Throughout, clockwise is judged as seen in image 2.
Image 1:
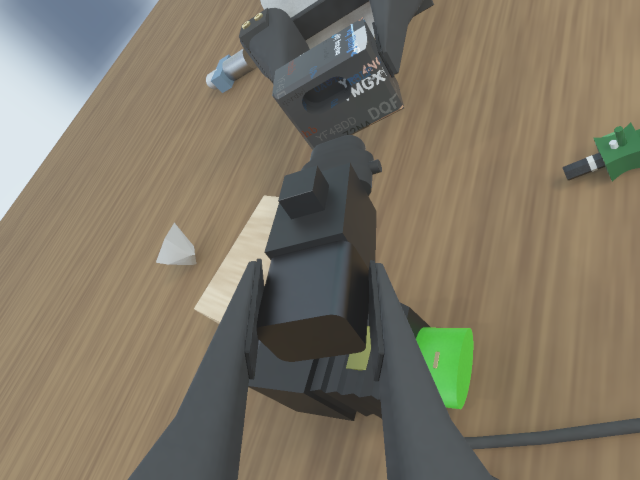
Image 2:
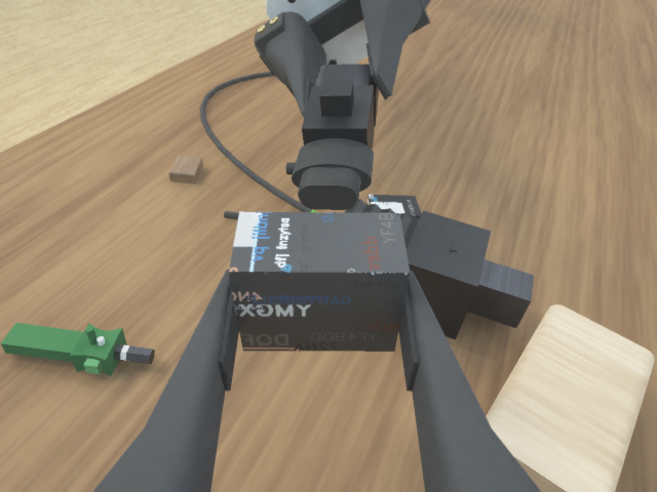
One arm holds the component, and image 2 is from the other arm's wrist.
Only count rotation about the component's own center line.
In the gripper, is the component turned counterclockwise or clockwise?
Clockwise
